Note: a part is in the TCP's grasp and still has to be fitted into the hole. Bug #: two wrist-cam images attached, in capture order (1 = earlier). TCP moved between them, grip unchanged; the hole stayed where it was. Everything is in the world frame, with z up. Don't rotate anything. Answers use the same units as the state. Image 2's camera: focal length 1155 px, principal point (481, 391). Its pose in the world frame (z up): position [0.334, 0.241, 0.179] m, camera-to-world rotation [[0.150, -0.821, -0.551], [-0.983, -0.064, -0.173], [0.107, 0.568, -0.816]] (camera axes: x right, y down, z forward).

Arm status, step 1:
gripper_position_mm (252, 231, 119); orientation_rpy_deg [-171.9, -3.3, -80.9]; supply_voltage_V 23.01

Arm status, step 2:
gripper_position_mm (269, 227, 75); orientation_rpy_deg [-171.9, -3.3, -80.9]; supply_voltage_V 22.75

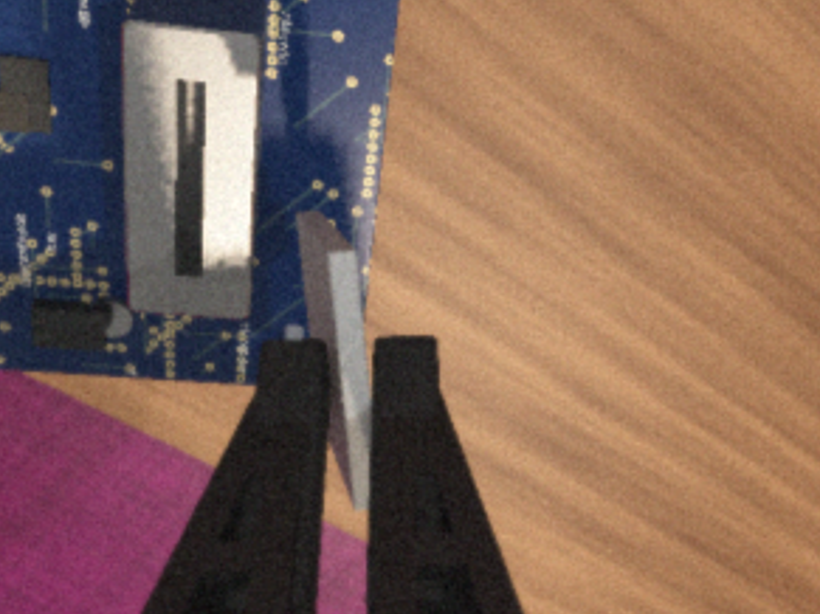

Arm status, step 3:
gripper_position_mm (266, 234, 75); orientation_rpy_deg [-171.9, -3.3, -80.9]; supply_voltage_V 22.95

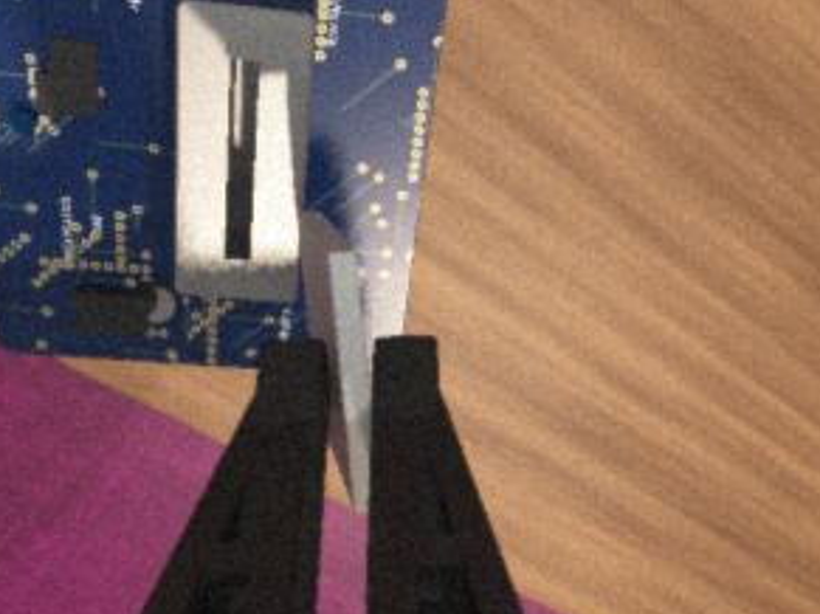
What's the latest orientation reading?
[-171.9, -3.3, -80.9]
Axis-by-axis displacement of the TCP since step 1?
(14, 3, -44)
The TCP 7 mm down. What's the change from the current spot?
(0, 0, -7)
